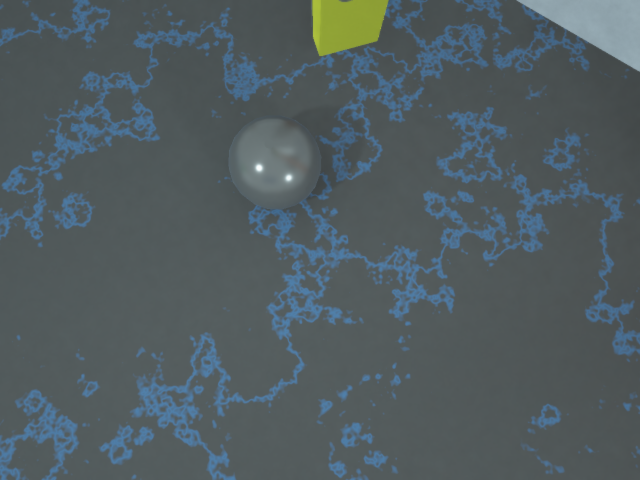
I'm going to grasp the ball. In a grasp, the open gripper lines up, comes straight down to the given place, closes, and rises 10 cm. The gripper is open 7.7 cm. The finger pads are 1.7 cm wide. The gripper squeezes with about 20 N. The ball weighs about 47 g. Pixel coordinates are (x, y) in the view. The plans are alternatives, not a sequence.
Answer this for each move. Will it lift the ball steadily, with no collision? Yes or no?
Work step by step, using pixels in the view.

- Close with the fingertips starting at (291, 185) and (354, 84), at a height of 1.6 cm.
Way in: a finger hits the ball at (271, 155).
Answer: No

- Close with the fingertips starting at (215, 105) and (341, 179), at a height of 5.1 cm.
Way in: clear.
The fingers overlap it by 0.2 cm from their tips.
They meet a corner or a slope.
That's too steep for friction to hold.
Answer: No

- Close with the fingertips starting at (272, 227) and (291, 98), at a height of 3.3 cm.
Way in: clear.
The fingers overlap it by 2.0 cm from their tips.
Width at the pads: 5.0 cm
Once gripped, the pads press on it about 10° from head-on.
Weight: about 47 g
Center of mass: (275, 163), 0.5 cm horizontally from the middle of where it's gripped
The pads can hold that.
Answer: Yes

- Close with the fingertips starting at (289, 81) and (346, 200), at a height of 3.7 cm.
Way in: clear.
The fingers overlap it by 0.9 cm from their tips.
They meet a corner or a slope.
That's too steep for friction to hold.
Answer: No

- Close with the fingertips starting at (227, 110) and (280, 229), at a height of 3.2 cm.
Way in: clear.
The fingers overlap it by 2.0 cm from their tips.
Width at the pads: 4.9 cm
Once gripped, the pads press on it about 15° from head-on.
Weight: about 47 g
Center of mass: (275, 163), 1.3 cm horizontally from the middle of where it's gripped
The pads can hold that.
Answer: Yes

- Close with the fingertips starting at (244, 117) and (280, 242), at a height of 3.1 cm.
Way in: clear.
The fingers overlap it by 2.2 cm from their tips.
Width at the pads: 5.1 cm
Once gripped, the pads press on it about 10° from head-on.
Weight: about 47 g
Center of mass: (275, 163), 1.0 cm horizontally from the middle of where it's gripped
The pads can hold that.
Answer: Yes

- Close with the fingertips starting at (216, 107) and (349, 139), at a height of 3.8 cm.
Way in: clear.
The fingers overlap it by 1.2 cm from their tips.
They meet a corner or a slope.
That's too steep for friction to hold.
Answer: No

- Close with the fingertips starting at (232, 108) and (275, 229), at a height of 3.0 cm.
Way in: clear.
The fingers overlap it by 2.3 cm from their tips.
Width at the pads: 5.1 cm
Once gripped, the pads press on it about 15° from head-on.
Weight: about 47 g
Center of mass: (275, 163), 1.3 cm horizontally from the middle of where it's gripped
The pads can hold that.
Answer: Yes
